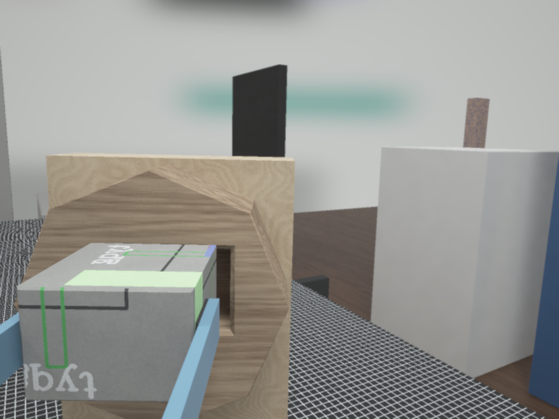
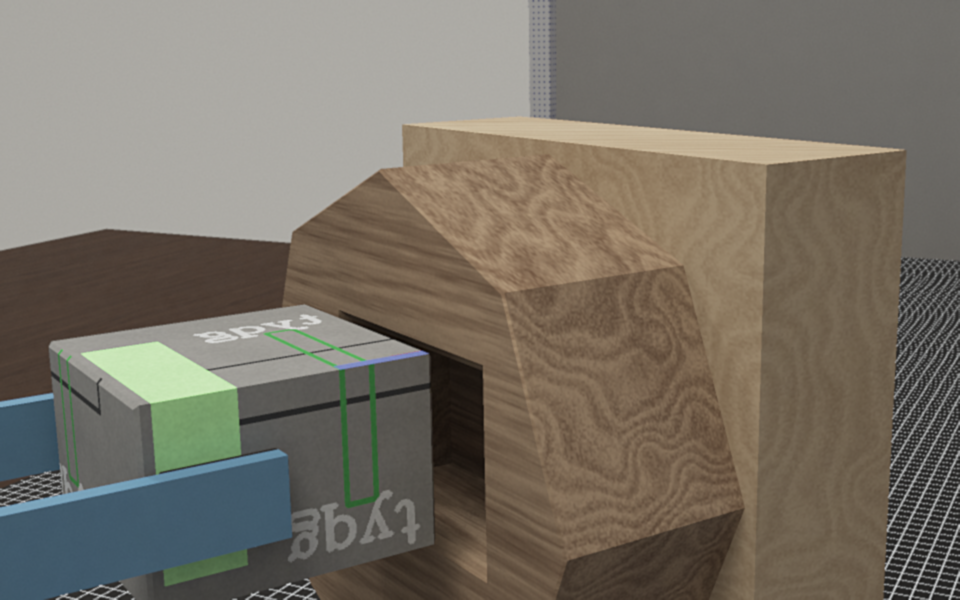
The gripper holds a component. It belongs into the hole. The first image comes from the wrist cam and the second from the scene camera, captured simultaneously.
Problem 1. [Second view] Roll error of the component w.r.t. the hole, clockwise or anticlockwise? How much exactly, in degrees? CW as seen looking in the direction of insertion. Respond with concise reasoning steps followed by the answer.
Across its leading end, its midline runs from [365, 330] to [371, 498]
Matched to the hole, that would run from [365, 330] to [371, 498]
So it's rolled about 0°
=> 0°
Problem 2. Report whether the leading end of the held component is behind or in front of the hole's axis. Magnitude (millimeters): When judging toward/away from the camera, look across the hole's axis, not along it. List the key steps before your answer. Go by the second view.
The second view: leading end at [368, 415], hole at [407, 436]
The first view: leading end at [155, 285], hole at [169, 290]
Let g be the gap along the axis, d the offset away from the second view's camera, and s the offset downward in the second view
s ≈ -5.3 mm
In the second view it looks 6.3 mm out along the axis: 0.89 g + 0.46 d + 0.01 s = 6.3
In the first view it looks -5.8 mm across the axis (right is positive): -0.6 d + 0.8 s = -5.8
Solving: g = 5.8 mm, d = 2.6 mm
=> Behind, 2.6 mm
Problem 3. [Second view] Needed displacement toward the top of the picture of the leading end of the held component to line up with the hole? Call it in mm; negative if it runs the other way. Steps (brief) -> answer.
Leading end at [368, 415], hole at [407, 436]
Gap along the axis ≈ 5.7 mm
Pushed straight in, it lands at [395, 410]
Its miss has a component of 28.0 px toward the top of the picture
Scale that way ≈ 5.33 px/mm
Offset = 28.0 / 5.33 = 5.3 mm
=> -5.3
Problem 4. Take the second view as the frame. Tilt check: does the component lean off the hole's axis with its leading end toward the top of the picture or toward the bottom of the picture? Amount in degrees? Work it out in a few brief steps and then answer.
Leading end at [368, 415]
50 mm back along its center line: [102, 469]
If it were straight, that would be at [102, 469]
The difference has a component of 0.0 px toward the bottom of the picture
At about 6.03 px/mm, that's 0.0 / 6.03 = 0.0 mm
Its rear end leans asin(0.0 / 50) = 0° that way
=> 0°
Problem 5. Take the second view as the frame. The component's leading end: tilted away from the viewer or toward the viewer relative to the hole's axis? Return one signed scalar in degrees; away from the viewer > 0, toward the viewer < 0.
0
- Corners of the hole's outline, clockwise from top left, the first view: [107, 247], [230, 250], [229, 331], [111, 329]
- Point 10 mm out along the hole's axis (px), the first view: [163, 299]
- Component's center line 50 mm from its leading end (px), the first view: [108, 345]
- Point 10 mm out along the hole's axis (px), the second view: [359, 446]
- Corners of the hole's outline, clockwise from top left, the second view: [343, 320], [476, 374], [480, 568], [350, 486]
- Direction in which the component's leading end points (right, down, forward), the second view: [0.84, -0.13, 0.53]
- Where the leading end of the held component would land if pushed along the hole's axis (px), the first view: [159, 280]
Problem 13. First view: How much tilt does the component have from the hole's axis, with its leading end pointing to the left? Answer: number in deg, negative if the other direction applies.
0
